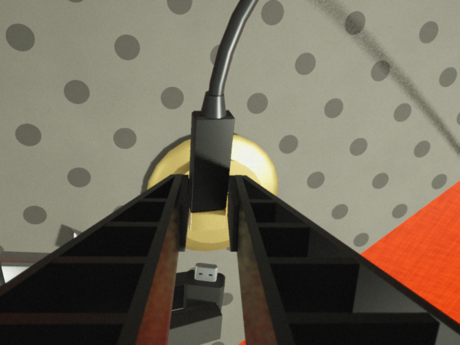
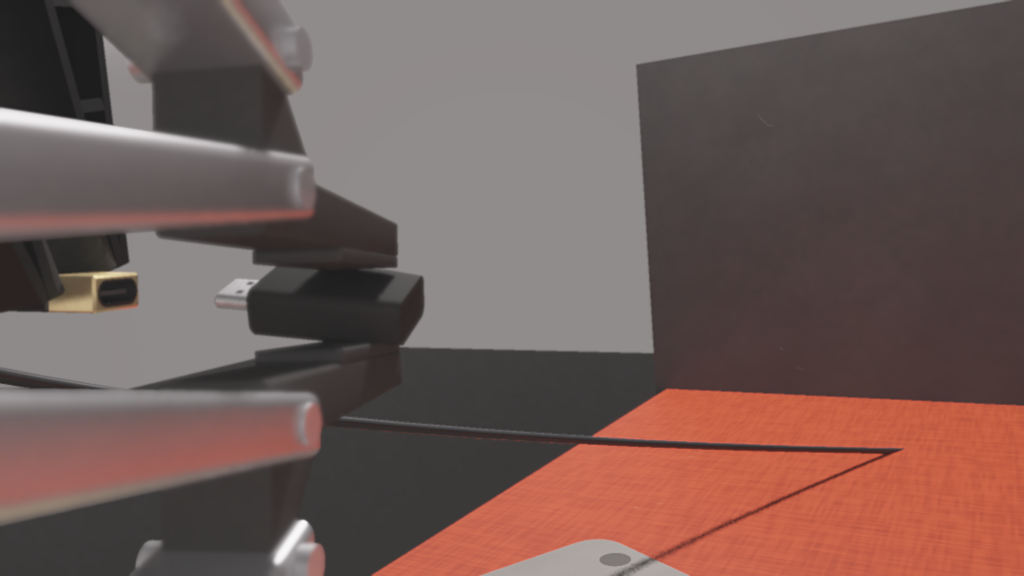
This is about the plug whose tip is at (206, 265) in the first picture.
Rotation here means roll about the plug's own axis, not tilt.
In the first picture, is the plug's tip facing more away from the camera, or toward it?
toward
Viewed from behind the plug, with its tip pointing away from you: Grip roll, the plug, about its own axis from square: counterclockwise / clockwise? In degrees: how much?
23° counterclockwise
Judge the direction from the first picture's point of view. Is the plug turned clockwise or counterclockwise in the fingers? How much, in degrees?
23° clockwise
